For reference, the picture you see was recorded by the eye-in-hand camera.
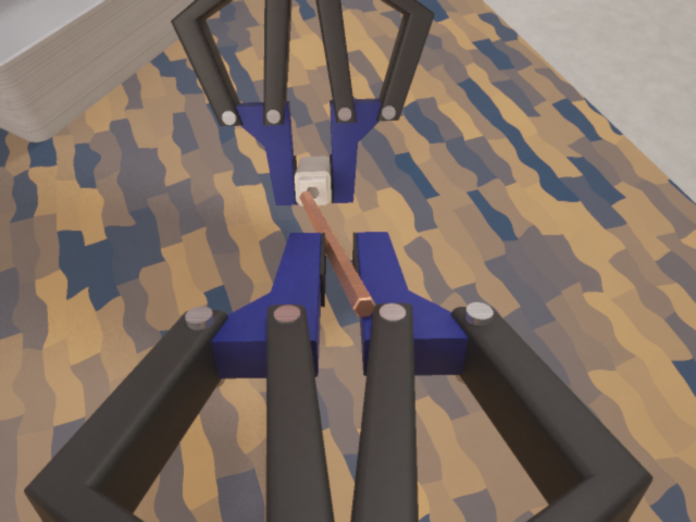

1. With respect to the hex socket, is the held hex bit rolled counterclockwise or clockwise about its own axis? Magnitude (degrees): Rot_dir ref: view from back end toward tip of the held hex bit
Clockwise, 1 deg

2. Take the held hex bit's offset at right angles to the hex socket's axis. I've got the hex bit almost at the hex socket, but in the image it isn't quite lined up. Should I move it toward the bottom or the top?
bottom

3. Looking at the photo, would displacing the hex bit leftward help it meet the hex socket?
No

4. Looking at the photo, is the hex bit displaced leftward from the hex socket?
Yes

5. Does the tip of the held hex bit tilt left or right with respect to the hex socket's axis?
Left

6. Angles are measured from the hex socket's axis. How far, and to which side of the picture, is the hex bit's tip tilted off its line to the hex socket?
10° to the left

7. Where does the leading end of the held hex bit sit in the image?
x=305, y=197

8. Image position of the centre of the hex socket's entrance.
x=312, y=193

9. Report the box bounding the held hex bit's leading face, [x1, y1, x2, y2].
[299, 191, 311, 202]

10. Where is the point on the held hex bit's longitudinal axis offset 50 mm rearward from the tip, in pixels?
x=334, y=250

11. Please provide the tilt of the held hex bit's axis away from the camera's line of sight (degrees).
16 deg

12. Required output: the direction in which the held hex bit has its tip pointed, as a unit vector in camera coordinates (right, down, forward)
[-0.21, -0.37, 0.91]

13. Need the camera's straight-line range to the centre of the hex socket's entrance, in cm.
16.8 cm

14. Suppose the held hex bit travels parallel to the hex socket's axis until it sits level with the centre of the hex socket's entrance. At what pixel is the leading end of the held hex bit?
x=306, y=191

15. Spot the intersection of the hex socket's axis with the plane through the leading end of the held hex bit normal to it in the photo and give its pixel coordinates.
x=311, y=199

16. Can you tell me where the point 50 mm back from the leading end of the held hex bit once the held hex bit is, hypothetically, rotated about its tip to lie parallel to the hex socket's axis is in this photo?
x=297, y=252
